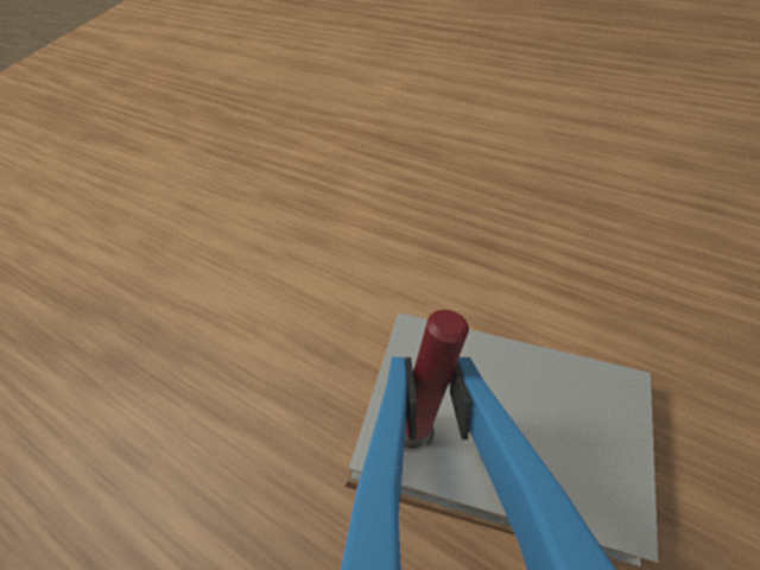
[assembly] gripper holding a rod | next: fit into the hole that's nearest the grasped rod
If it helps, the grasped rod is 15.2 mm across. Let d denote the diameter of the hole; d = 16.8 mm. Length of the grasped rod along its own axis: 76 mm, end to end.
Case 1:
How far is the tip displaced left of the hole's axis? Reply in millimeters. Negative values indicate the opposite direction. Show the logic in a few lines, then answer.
Tip at [414, 426], hole at [412, 430]
Gap along the axis ≈ 2.9 mm
Pushed straight in, it lands at [414, 428]
Its miss has a component of 1.7 px right
Scale that way ≈ 2.14 px/mm
Offset = 1.7 / 2.14 = 0.8 mm
So: -0.8

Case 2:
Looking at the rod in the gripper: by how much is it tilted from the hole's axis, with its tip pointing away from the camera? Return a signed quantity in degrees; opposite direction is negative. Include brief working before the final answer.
Tip at [414, 426]
50 mm back along its center line: [435, 365]
If it were straight, that would be at [421, 381]
The difference has a component of 20.0 px farther from the camera
At about 2.38 px/mm, that's 20.0 / 2.38 = 8.4 mm
Its tail end leans asin(8.4 / 50) = 10° that way, so its tip points closer to the camera
So: -10

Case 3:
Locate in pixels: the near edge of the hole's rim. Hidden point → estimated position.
[410, 448]

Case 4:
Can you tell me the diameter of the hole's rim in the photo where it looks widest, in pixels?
36

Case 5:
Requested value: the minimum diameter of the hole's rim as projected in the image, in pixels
35

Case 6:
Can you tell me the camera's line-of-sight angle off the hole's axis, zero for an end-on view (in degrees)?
19

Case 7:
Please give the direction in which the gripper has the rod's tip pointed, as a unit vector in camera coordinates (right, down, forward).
[-0.10, 0.69, 0.72]
